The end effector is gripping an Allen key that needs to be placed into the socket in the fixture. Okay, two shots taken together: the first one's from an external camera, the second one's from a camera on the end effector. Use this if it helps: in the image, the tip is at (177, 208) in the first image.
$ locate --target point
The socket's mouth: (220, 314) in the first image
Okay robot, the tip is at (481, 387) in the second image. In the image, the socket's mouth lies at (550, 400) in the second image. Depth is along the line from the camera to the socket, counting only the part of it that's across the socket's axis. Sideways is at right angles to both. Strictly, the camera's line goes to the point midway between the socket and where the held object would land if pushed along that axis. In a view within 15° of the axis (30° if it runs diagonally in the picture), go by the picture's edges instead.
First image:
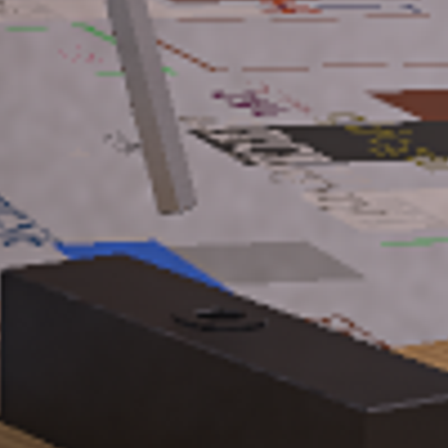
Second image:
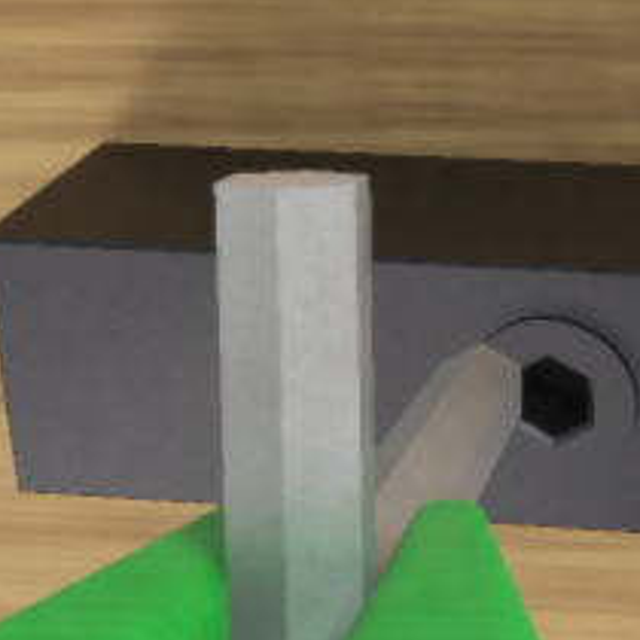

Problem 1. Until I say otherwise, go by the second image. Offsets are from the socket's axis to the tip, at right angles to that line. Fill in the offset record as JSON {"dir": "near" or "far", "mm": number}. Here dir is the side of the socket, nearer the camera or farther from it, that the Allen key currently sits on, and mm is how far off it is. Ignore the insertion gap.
{"dir": "near", "mm": 9.7}

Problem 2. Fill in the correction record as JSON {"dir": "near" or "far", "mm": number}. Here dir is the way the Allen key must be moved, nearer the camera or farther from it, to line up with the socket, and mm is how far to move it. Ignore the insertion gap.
{"dir": "far", "mm": 9.7}

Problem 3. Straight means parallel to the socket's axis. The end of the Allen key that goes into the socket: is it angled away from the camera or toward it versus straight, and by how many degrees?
Away from the camera, 16°

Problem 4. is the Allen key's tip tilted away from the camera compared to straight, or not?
yes

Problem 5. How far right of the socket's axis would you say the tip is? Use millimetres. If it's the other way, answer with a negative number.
-6.5

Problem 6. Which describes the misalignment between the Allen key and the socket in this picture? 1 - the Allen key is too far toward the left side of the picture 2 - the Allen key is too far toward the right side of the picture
1

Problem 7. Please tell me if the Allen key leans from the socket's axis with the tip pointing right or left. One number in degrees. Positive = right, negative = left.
-1
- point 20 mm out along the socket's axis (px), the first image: (224, 211)
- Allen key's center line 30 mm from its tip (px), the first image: (139, 56)
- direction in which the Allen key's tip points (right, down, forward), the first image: [0.25, 0.96, 0.11]
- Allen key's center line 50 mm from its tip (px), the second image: (393, 531)
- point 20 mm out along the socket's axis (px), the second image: (500, 490)
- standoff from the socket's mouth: 22.0 mm
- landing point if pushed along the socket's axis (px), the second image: (538, 296)
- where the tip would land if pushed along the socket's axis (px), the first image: (173, 322)

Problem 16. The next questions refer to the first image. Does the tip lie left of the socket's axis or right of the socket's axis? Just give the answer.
left
